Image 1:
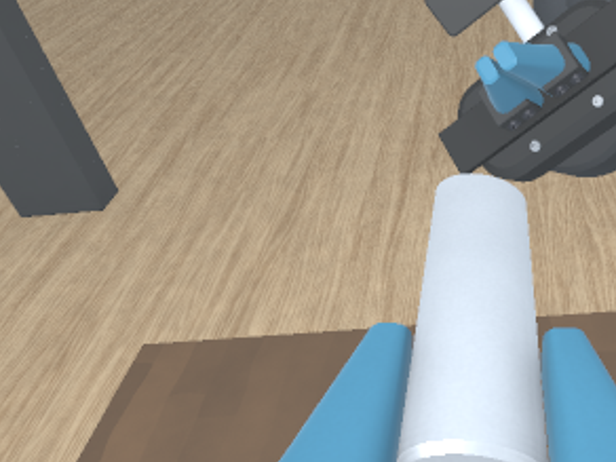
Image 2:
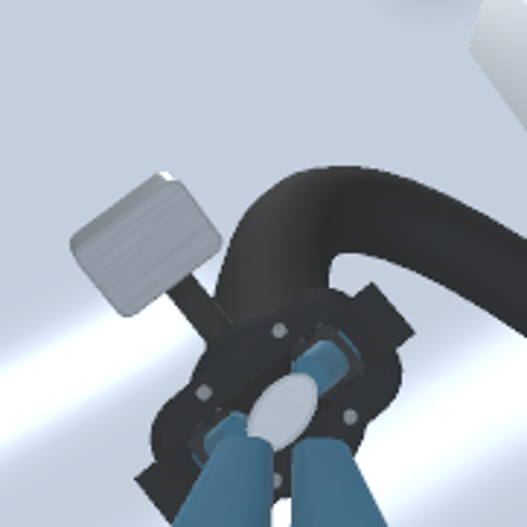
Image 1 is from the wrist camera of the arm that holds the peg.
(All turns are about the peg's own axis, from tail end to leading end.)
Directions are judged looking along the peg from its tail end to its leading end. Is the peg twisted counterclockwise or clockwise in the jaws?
Clockwise
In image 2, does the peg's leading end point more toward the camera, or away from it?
Toward
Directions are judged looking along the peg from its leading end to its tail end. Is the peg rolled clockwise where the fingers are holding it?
No
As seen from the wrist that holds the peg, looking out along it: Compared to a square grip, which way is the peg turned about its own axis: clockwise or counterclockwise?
Clockwise
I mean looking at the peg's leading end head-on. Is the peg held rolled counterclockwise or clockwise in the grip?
Counterclockwise
